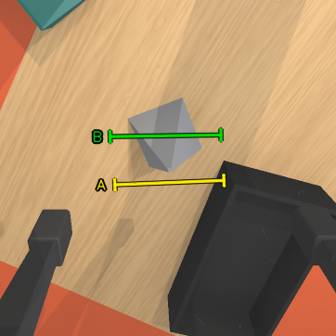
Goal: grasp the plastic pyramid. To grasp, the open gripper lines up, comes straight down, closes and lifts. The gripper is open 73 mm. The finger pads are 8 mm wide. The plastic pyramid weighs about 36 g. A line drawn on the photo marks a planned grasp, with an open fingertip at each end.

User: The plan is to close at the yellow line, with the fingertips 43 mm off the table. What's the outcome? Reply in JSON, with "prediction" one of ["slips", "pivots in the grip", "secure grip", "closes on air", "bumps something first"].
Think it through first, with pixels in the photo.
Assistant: Open fingertips: (114, 184) and (223, 180)
Way in: clear.
Between the pads: nothing. They close 6 mm to the side of it.
Answer: {"prediction": "closes on air"}
